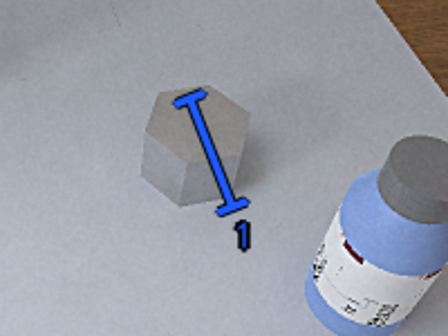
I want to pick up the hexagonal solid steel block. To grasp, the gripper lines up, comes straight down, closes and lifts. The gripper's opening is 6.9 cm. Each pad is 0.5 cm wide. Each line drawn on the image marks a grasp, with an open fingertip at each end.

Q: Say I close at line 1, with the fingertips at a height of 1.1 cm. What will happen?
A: It's held firmly, and lifts cleanly.
